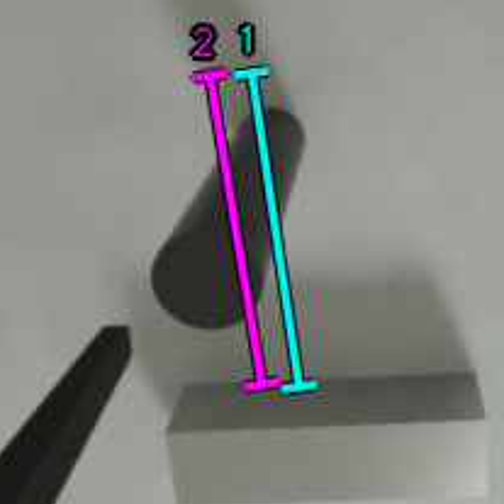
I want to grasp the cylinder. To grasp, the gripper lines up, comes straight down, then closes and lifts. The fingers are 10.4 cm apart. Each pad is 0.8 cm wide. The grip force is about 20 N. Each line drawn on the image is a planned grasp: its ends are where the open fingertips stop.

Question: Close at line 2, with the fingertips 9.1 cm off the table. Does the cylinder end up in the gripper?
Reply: Yes.
